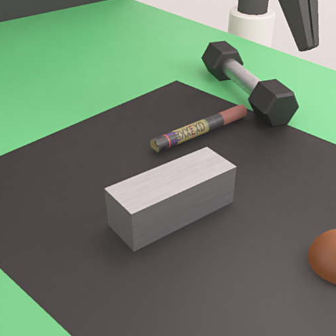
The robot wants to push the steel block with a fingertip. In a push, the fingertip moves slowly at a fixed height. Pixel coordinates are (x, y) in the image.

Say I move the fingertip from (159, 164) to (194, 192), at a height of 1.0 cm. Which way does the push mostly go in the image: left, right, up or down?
right

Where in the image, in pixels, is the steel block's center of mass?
(172, 195)

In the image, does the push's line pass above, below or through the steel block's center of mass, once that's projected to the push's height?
Above it

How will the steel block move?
It slides, and turns clockwise by about 20° (seen from above).
